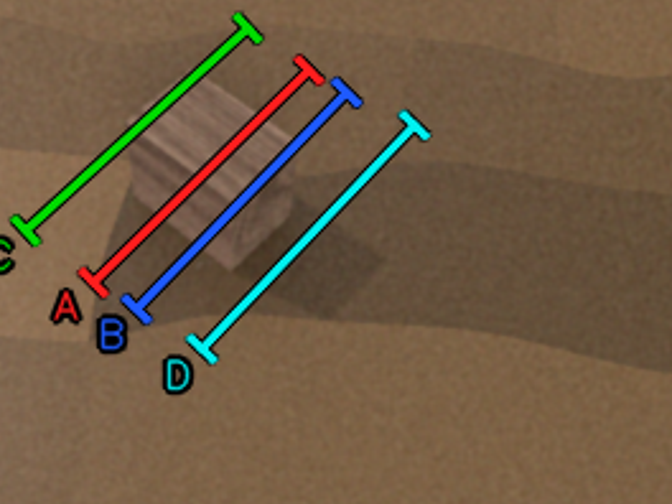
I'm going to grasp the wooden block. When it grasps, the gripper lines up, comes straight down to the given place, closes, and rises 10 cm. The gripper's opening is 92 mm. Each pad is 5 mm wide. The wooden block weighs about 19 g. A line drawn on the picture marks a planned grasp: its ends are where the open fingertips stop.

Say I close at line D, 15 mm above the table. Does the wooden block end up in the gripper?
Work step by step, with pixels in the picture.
Open fingertips: (202, 348) and (414, 125)
Way in: clear.
Between the pads: nothing. They close 11 mm to the side of it.
Answer: No
